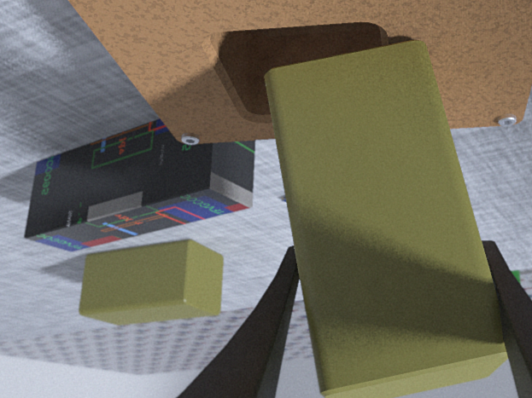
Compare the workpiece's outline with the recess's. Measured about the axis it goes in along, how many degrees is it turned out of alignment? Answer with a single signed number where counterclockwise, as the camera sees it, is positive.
-2.7 degrees

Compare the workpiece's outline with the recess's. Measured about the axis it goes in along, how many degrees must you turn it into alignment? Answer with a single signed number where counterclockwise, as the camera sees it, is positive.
+2.7 degrees

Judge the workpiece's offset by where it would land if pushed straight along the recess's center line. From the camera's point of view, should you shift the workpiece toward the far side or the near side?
The far side

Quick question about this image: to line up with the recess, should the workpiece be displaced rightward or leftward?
It should be displaced leftward.

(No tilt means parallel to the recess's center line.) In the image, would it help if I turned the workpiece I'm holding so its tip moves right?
Yes

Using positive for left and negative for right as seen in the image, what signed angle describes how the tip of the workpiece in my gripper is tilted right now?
10.5°
